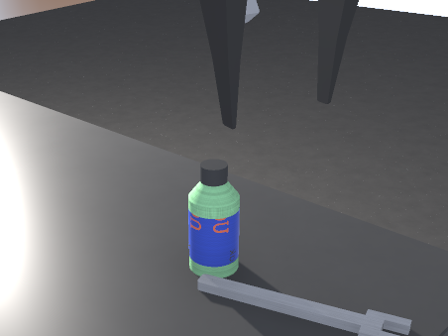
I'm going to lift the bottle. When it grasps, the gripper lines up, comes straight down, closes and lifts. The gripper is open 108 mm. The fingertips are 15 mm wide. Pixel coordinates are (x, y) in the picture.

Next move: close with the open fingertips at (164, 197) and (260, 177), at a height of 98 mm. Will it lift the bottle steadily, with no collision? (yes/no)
yes
